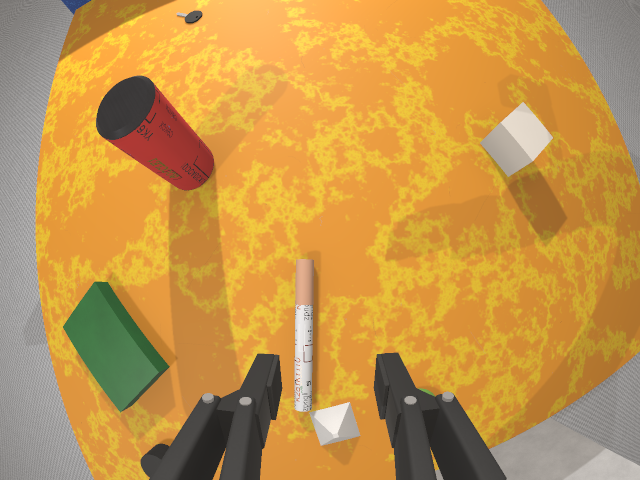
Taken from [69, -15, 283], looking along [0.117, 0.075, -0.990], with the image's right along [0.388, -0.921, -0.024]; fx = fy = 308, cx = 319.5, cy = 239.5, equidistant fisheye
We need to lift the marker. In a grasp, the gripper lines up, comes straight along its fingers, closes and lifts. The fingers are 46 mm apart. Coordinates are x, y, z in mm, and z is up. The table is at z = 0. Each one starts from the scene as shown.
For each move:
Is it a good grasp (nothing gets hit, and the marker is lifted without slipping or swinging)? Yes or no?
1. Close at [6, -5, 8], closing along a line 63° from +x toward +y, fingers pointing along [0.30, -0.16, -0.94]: No
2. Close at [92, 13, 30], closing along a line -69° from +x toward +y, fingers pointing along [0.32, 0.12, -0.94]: No
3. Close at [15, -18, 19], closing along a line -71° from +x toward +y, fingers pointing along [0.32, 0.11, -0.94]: No
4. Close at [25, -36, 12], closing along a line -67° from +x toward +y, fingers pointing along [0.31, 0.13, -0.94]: No
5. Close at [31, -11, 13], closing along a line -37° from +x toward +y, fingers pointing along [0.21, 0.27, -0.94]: No
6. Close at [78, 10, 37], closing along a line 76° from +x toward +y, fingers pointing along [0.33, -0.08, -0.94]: No
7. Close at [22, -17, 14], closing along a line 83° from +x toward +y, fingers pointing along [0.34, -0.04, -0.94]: No
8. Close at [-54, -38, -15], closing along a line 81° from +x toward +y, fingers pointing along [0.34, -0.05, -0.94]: No
